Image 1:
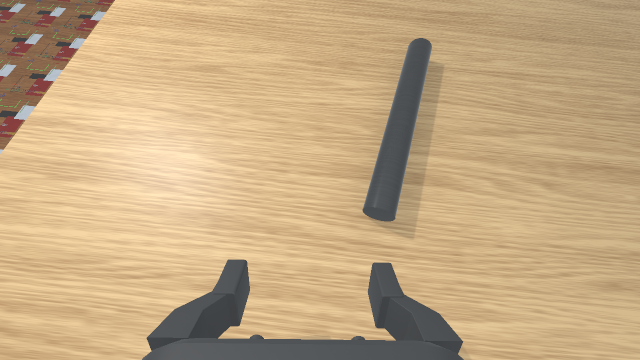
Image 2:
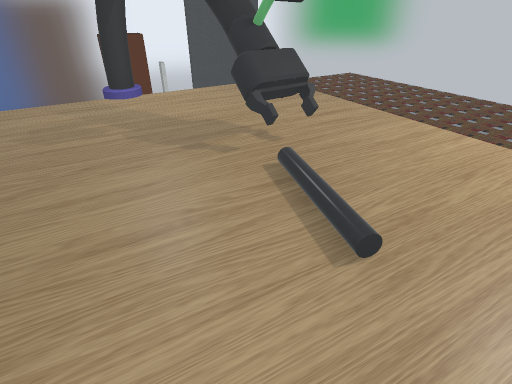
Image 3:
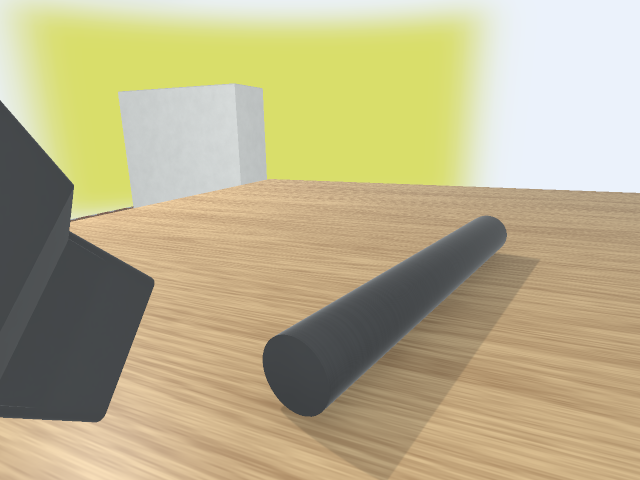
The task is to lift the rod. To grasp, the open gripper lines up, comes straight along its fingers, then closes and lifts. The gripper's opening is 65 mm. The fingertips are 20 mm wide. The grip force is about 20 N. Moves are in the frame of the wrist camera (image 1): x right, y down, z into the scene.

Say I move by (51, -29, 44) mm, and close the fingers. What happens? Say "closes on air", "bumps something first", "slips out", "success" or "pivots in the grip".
slips out
